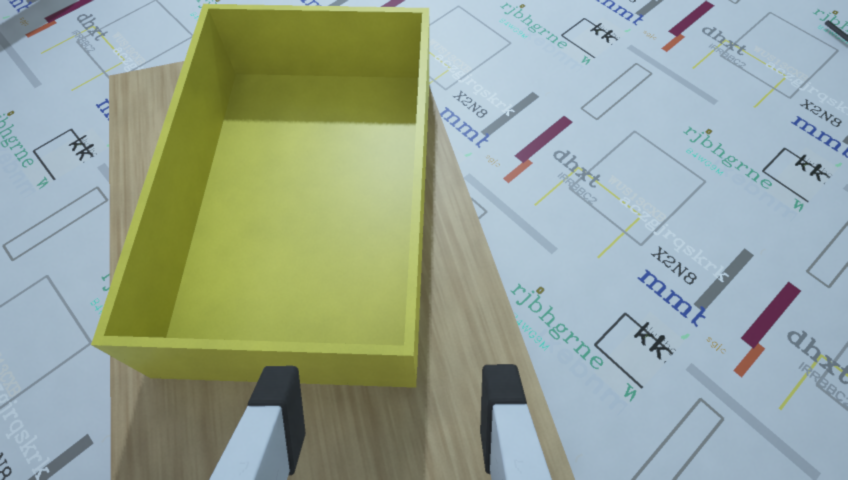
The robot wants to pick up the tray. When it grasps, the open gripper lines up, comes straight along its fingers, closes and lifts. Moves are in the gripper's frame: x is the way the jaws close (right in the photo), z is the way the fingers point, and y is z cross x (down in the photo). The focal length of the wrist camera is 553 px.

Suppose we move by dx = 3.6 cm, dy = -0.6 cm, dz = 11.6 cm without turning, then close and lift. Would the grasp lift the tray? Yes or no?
No

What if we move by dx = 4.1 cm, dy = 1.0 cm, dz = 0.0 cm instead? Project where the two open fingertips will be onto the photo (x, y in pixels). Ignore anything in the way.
(450, 430) and (624, 429)

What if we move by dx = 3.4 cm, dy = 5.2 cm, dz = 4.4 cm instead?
(426, 438) and (554, 437)
